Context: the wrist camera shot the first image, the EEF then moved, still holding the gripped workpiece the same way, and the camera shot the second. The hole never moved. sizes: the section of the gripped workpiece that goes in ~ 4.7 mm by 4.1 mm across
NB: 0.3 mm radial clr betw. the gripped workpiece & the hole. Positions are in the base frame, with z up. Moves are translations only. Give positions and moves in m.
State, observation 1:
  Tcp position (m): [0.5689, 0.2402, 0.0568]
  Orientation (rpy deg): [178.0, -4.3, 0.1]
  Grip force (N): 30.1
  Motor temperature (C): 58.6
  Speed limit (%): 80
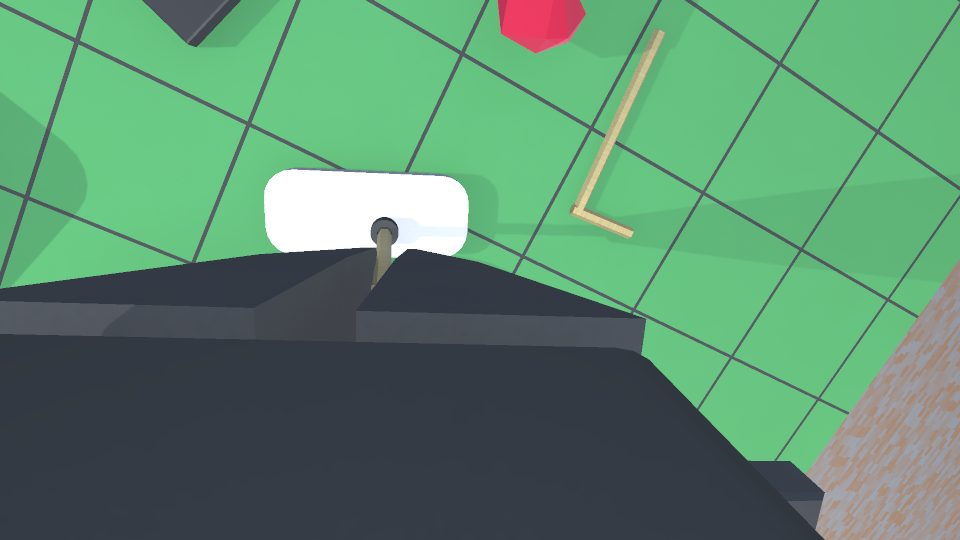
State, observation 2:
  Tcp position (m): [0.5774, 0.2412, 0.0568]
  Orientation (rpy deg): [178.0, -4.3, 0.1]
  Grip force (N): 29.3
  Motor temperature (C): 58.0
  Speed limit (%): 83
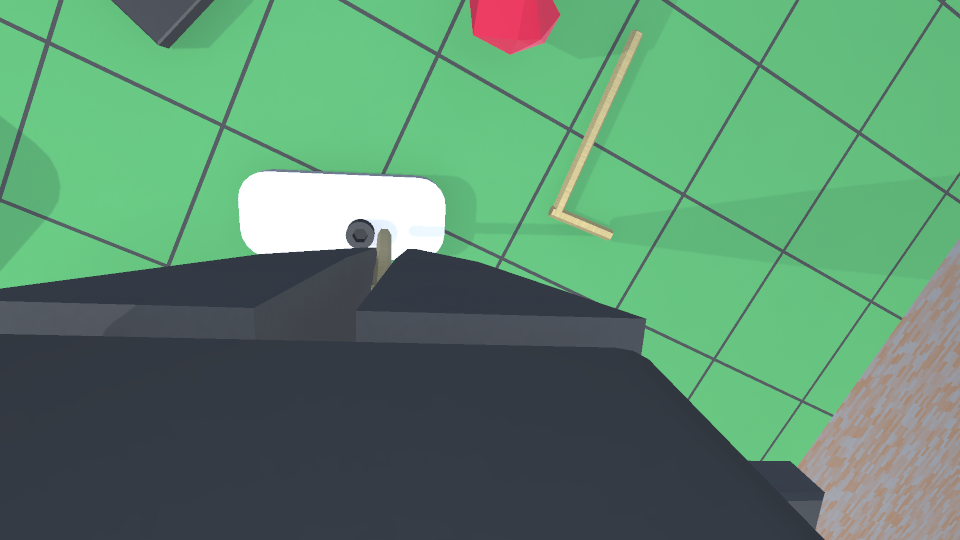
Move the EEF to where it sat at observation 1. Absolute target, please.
[0.5689, 0.2402, 0.0568]
